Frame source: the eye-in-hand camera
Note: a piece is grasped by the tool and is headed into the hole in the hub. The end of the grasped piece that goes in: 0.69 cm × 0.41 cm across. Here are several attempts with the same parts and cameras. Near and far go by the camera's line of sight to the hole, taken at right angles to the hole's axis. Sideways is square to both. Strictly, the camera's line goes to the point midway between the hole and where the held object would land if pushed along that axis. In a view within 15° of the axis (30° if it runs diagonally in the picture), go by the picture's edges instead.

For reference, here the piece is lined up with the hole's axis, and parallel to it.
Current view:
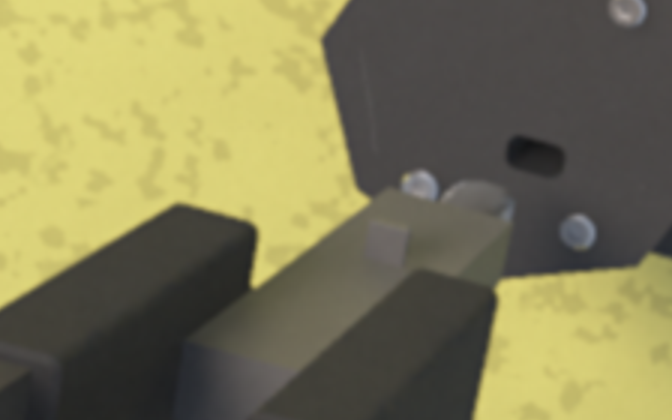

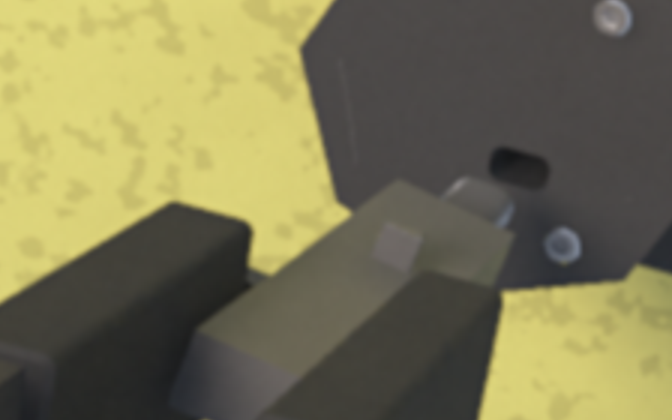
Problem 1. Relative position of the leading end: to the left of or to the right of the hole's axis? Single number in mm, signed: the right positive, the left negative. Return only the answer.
0.2

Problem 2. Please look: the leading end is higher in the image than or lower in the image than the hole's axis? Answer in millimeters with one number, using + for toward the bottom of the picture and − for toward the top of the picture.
0.0

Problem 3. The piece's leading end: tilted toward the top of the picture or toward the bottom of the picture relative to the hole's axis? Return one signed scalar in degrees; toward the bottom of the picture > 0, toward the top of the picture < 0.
0
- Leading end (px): (491, 194)
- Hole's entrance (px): (519, 168)
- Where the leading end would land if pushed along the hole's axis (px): (521, 168)

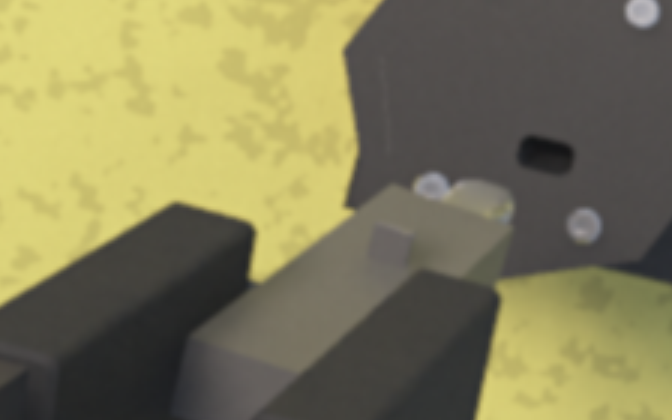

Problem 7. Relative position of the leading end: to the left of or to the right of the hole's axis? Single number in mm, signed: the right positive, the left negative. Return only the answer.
0.0

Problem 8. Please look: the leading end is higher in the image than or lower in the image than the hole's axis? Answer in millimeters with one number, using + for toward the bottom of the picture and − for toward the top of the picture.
-0.1

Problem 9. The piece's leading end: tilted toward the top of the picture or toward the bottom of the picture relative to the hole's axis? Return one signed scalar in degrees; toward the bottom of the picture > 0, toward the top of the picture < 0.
-10
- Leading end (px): (491, 195)
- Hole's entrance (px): (545, 155)
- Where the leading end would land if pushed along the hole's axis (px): (546, 154)

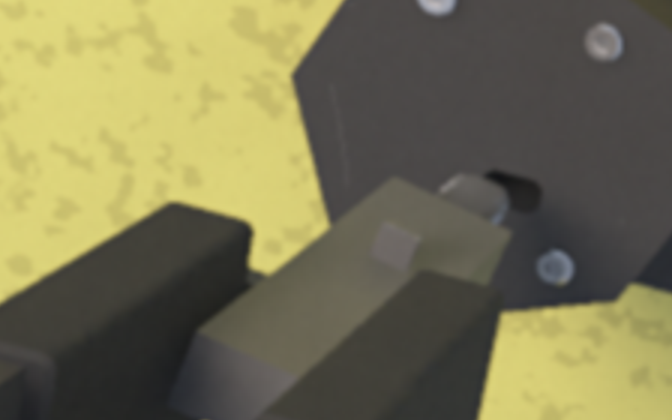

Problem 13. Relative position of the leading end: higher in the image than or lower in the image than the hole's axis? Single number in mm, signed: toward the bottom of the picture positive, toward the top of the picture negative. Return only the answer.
-2.1

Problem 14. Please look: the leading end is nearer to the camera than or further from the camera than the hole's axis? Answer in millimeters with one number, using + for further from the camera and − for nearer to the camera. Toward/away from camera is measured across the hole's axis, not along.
-3.4

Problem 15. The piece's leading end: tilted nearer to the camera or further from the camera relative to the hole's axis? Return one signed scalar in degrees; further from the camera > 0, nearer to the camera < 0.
0
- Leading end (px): (486, 191)
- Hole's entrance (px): (511, 192)
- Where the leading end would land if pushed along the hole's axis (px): (517, 162)

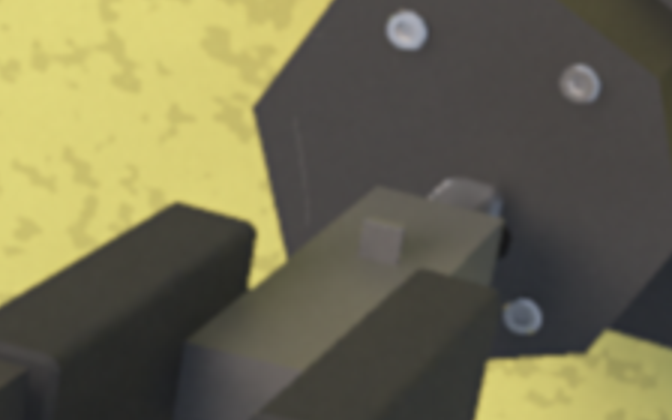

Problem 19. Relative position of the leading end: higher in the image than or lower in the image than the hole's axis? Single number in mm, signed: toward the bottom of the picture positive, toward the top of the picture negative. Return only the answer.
-3.8

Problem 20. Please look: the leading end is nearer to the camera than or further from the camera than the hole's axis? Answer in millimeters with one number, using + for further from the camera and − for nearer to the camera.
-4.1

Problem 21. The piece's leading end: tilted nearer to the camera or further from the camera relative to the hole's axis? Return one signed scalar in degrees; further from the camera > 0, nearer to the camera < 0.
1
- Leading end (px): (479, 192)
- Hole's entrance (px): (479, 236)
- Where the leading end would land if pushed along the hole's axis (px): (479, 192)

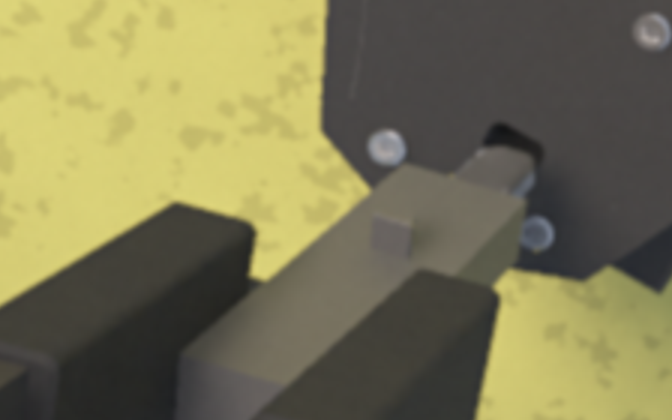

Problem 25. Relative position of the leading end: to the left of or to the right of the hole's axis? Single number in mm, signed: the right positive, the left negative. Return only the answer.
3.5

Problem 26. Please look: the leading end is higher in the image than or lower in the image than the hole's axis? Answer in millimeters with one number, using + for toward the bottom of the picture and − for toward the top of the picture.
-1.4

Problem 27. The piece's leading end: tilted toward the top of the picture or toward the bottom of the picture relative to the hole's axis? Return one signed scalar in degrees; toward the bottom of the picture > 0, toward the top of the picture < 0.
-7
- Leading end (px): (514, 160)
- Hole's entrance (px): (513, 148)
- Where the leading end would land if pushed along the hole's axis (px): (541, 137)
